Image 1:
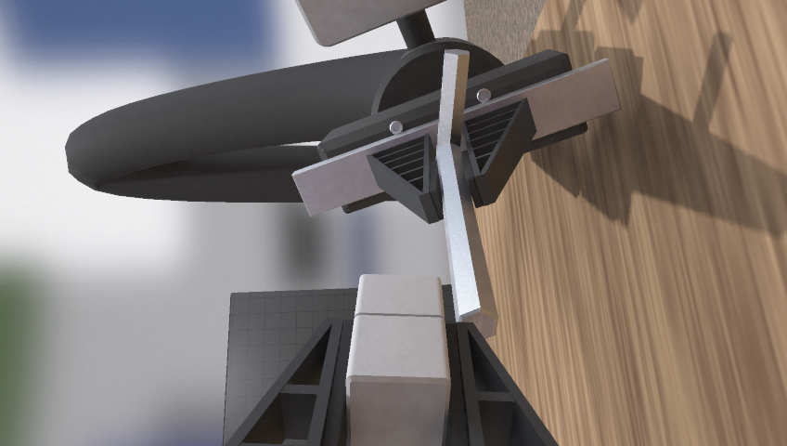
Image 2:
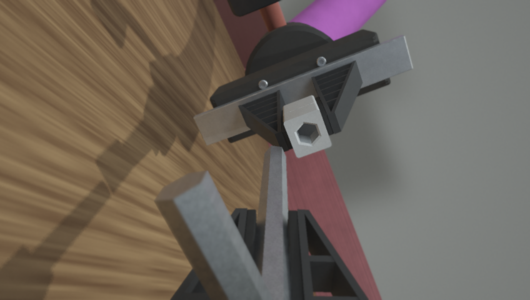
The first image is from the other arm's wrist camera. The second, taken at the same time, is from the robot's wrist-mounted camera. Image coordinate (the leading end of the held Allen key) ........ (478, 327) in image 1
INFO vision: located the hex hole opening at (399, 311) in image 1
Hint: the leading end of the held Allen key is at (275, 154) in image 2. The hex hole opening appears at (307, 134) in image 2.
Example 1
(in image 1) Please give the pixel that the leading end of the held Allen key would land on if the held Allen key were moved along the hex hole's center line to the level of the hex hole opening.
(478, 327)
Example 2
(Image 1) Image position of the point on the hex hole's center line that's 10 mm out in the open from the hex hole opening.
(400, 278)
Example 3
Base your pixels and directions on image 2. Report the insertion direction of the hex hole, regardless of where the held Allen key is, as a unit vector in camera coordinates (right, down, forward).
[0.03, -0.35, 0.94]
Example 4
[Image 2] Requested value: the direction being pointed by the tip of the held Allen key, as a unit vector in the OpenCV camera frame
[0.04, -0.34, 0.94]
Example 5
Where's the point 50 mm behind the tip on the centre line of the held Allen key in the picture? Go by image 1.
(456, 199)
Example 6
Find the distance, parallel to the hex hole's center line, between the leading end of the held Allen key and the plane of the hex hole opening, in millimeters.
0.1 mm
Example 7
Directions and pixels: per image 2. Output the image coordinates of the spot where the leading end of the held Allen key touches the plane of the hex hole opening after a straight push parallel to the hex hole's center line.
(275, 154)
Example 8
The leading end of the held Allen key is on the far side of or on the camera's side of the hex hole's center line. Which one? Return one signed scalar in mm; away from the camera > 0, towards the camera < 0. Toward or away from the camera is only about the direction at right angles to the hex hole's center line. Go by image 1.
4.7
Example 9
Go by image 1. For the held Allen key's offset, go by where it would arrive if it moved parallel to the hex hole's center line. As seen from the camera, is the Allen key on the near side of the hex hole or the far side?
far
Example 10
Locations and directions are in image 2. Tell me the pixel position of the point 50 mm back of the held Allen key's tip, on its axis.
(272, 227)
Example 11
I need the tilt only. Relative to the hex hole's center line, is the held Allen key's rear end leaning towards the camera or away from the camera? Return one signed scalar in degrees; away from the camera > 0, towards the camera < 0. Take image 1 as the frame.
-1
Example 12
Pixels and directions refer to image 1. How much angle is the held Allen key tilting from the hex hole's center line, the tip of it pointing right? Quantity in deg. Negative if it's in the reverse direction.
0
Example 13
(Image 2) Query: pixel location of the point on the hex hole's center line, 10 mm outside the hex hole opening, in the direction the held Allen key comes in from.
(310, 143)
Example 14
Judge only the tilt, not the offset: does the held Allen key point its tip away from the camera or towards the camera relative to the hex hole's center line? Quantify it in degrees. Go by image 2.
Away, 1°
